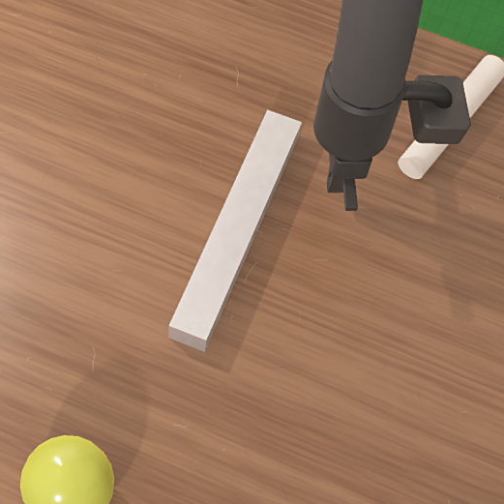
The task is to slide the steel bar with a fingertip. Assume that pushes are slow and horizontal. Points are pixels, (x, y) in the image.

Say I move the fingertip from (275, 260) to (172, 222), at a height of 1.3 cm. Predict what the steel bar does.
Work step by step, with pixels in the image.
In the image, it goes mostly left.
The center of mass is at (237, 226).
The push's line passes below the center of mass.
Pushing left, below the center of mass, turns it clockwise.
Answer: It slides, and turns clockwise by about 35° (seen from above).
